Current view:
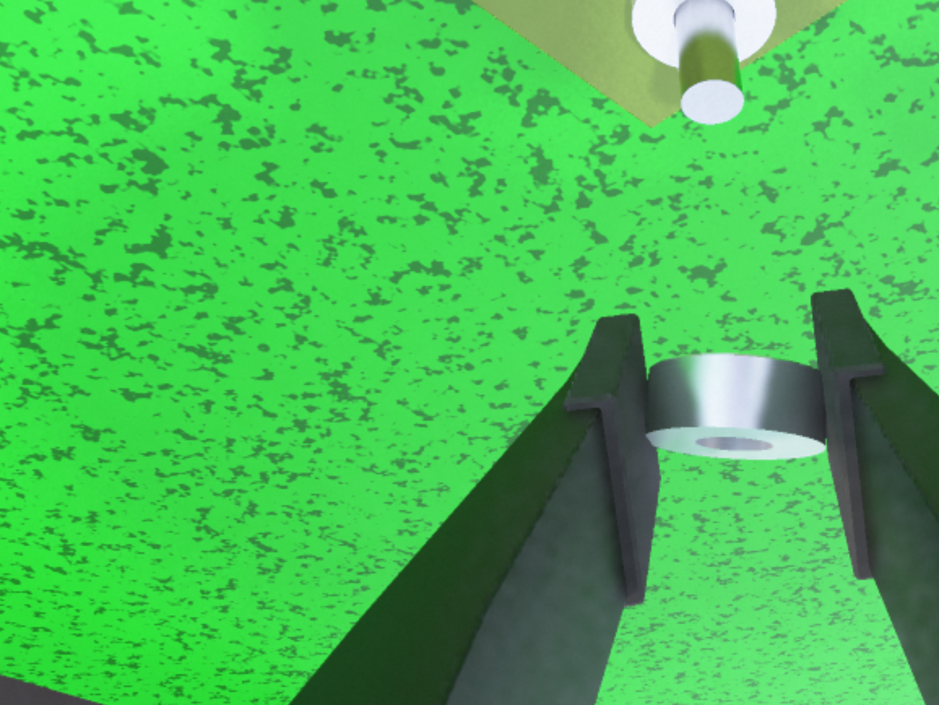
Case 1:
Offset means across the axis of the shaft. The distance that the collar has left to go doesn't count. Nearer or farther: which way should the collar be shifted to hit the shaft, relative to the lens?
Nearer

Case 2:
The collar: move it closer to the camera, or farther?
Closer

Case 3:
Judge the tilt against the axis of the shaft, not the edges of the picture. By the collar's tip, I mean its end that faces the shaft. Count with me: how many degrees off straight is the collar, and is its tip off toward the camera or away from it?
17.5 degrees, toward the camera.

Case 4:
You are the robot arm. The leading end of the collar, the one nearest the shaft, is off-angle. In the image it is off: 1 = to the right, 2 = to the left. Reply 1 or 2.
1
